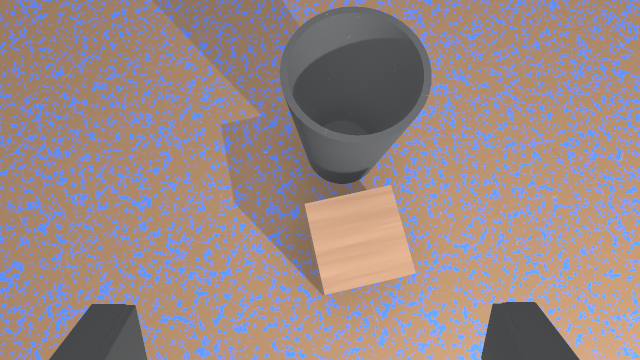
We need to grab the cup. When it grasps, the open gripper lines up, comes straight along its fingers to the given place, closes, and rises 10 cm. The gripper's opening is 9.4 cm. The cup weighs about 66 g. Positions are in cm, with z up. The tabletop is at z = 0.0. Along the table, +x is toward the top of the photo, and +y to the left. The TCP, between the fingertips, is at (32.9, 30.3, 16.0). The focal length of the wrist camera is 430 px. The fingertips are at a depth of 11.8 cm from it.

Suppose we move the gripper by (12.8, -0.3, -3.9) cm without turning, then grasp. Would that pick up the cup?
No
